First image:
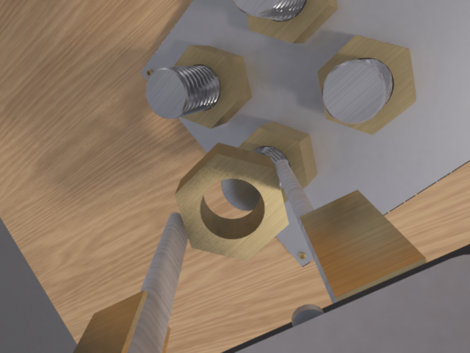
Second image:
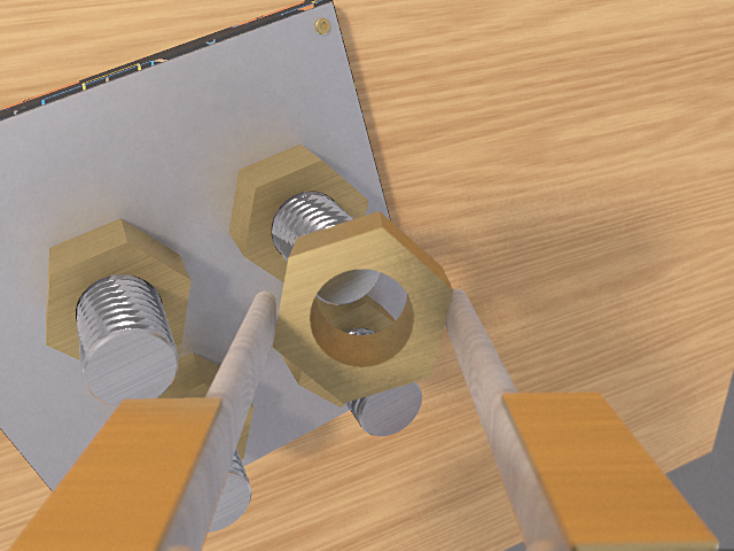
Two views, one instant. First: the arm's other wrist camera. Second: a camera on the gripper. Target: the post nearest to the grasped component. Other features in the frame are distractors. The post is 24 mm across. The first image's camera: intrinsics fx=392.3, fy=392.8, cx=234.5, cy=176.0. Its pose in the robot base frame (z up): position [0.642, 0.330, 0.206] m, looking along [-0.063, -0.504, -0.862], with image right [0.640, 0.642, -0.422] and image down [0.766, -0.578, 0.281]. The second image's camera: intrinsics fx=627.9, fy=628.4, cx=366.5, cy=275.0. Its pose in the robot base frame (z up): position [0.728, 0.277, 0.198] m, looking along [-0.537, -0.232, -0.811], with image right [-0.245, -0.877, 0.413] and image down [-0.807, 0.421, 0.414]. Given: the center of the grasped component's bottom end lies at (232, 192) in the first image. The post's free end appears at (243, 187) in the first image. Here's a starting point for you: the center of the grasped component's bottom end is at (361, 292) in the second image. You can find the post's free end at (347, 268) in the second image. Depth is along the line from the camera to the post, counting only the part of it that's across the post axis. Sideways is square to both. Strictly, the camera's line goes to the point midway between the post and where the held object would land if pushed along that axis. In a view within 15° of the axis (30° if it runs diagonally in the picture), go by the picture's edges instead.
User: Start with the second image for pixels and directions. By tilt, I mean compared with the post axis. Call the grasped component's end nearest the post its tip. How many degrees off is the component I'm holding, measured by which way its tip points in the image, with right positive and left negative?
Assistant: 12°

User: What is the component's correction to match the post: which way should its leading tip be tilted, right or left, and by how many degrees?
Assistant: Left, 12 degrees

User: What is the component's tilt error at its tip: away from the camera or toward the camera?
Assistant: The tip is off by 23° away from the camera.

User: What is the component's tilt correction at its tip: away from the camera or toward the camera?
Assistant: The tip needs 23° toward the camera.
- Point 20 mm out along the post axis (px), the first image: (223, 202)
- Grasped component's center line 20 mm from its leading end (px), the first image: (232, 209)
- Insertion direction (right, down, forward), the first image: [0.42, -0.28, 0.86]
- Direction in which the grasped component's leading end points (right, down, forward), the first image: [-0.01, -0.28, 0.96]
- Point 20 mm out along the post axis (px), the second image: (378, 301)
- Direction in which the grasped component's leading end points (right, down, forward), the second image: [-0.01, -0.28, 0.96]
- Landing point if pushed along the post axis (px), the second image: (344, 274)
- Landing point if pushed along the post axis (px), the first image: (242, 184)

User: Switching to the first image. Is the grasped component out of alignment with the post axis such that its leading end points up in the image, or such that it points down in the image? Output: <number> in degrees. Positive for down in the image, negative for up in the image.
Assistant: -15

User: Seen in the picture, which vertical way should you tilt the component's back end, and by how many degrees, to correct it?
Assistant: Up, 15°

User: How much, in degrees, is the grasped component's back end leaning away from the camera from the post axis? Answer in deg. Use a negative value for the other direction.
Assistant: -21
